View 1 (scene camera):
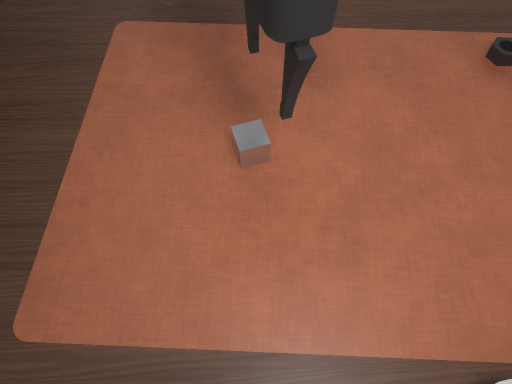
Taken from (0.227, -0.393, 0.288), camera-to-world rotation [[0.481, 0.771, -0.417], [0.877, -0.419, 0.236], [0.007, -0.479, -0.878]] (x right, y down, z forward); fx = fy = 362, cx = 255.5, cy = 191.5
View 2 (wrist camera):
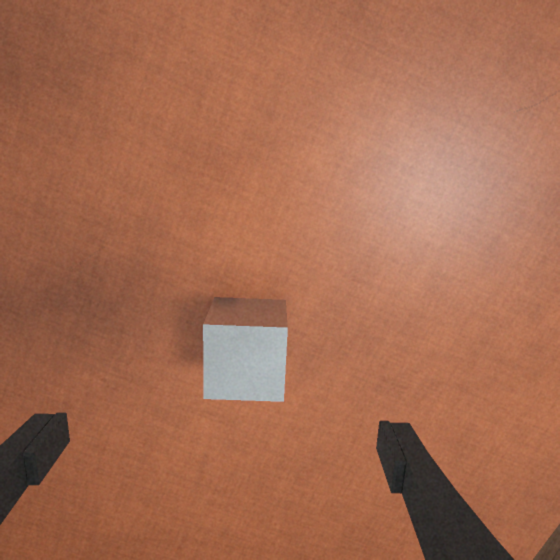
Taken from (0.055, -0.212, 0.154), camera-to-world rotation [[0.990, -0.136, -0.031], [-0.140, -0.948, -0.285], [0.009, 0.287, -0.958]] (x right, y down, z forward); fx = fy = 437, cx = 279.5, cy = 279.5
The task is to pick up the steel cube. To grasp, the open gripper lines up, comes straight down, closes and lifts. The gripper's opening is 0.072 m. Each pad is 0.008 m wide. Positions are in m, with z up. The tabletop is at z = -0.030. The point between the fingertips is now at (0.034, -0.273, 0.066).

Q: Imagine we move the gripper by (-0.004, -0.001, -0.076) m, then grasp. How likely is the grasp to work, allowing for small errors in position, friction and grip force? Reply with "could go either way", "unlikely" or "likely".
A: likely

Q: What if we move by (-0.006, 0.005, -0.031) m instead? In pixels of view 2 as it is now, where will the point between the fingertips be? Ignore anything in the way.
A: (212, 354)

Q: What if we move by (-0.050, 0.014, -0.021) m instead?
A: (43, 363)

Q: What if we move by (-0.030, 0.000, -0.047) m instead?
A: (153, 356)

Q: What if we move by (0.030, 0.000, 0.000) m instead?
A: (350, 414)

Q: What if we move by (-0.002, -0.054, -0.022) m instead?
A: (256, 532)

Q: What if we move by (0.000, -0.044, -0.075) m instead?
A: (262, 409)

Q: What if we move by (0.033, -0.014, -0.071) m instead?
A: (331, 338)

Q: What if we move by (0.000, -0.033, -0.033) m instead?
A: (253, 454)
